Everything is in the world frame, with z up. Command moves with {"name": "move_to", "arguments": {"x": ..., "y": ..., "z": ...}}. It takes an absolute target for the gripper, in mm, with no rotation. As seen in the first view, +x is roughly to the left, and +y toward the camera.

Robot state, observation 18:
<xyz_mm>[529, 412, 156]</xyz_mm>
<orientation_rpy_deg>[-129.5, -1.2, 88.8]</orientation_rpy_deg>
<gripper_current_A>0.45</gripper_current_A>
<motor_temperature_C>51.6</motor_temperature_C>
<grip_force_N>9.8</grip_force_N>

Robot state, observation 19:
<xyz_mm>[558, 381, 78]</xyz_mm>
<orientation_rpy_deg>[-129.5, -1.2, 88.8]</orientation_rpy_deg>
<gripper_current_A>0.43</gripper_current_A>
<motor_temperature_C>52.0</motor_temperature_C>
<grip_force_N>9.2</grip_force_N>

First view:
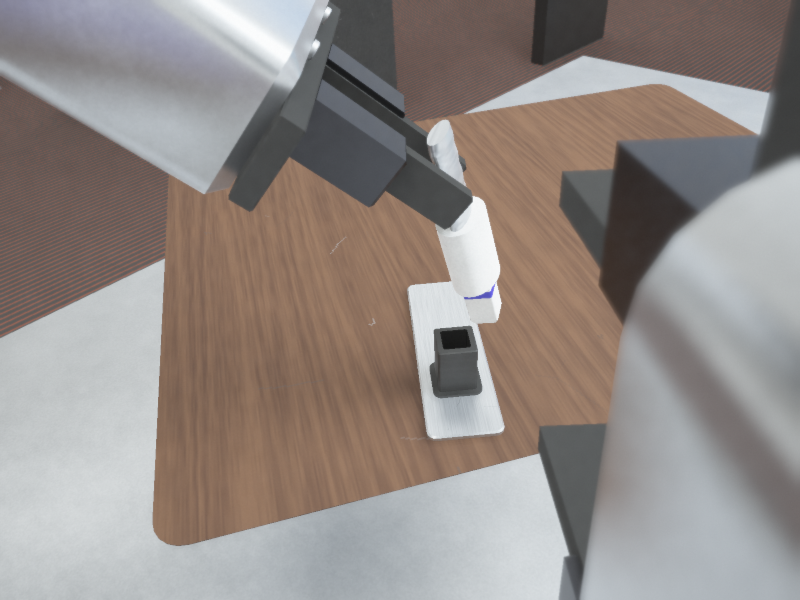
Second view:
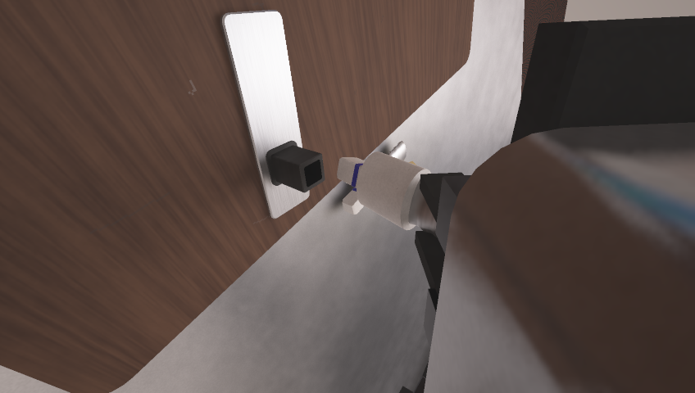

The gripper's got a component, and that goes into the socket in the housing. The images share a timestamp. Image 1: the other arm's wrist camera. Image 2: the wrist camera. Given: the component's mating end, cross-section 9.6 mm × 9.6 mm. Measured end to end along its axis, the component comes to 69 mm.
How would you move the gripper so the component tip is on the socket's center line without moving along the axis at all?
{"name": "move_to", "arguments": {"x": 569, "y": 382, "z": 78}}
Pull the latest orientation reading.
[-129.5, -1.2, 88.8]
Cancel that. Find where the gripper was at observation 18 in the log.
[529, 412, 156]
